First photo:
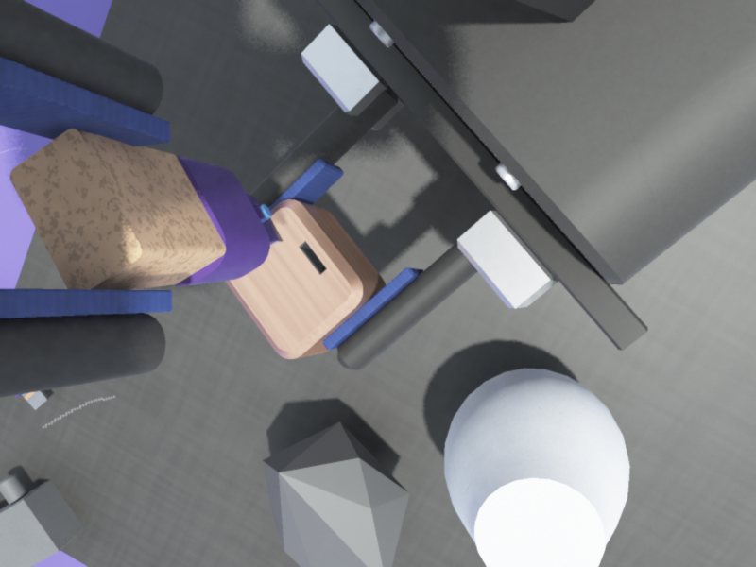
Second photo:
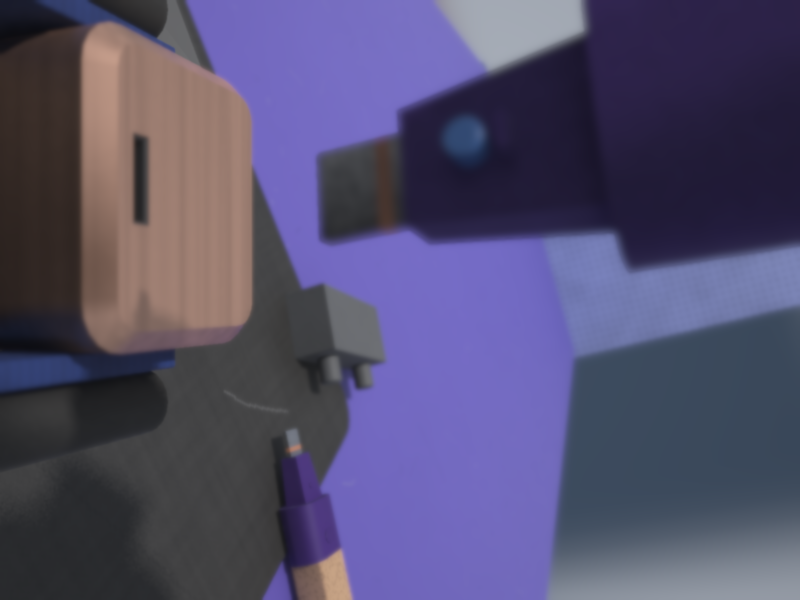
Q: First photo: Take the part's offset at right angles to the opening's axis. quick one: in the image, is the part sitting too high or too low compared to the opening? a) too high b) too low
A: a
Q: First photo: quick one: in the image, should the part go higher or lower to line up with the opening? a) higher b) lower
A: b
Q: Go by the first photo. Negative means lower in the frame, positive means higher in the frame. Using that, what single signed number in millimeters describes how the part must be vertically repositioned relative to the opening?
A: -4.5 mm
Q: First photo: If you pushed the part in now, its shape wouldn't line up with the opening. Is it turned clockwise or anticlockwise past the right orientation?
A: It's turned clockwise past it.
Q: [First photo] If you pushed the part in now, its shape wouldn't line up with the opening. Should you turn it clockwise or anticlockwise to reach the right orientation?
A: Turn it anticlockwise.
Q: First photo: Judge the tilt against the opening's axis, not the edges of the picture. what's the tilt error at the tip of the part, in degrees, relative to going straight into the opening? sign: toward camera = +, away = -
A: -8°
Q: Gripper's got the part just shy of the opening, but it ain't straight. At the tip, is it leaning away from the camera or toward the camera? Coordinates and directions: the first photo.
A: Away
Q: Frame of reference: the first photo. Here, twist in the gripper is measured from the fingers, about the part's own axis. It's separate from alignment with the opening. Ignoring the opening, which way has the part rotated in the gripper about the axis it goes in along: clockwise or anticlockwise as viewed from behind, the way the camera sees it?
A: anticlockwise
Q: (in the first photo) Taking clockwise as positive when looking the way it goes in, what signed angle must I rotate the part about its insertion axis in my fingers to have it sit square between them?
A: 28°
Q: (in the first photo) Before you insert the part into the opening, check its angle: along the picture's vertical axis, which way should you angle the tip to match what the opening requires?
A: Down
